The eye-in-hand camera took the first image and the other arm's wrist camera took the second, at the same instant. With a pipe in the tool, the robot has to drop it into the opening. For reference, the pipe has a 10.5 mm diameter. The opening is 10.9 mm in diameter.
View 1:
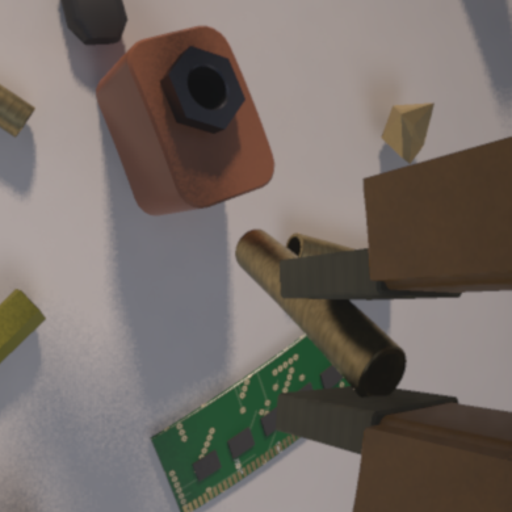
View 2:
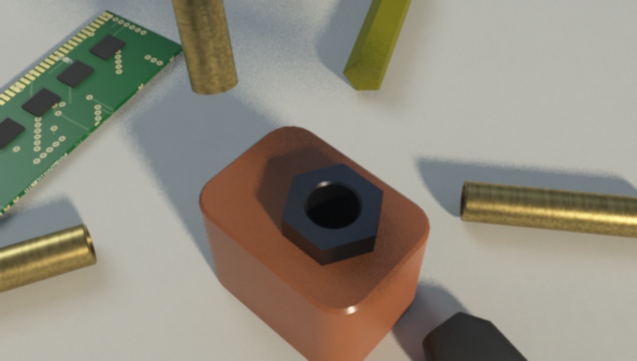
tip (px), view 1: (254, 250)
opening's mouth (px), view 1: (208, 86)
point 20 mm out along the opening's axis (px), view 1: (248, 61)
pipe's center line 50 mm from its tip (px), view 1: (372, 363)
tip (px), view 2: (214, 84)
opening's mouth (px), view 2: (333, 204)
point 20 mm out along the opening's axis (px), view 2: (334, 140)
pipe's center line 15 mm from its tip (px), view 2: (201, 19)
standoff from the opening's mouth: 3 mm
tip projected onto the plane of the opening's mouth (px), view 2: (216, 95)
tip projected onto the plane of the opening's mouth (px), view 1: (246, 250)
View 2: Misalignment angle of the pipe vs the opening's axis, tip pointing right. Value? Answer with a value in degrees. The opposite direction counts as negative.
+4.0
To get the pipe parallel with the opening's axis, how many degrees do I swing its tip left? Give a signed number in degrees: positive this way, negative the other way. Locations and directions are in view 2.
+4.0
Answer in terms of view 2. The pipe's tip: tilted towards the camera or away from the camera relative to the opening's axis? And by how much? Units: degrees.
towards, 20.8°
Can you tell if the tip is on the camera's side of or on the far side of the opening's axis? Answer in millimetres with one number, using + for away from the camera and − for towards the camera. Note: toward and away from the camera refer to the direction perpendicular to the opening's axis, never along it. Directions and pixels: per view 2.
+33
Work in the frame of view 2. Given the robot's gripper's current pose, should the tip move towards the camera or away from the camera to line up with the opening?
towards
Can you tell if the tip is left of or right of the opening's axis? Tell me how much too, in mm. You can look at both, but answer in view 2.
left, 23 mm
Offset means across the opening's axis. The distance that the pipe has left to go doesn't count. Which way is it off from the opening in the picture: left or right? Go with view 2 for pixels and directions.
Left
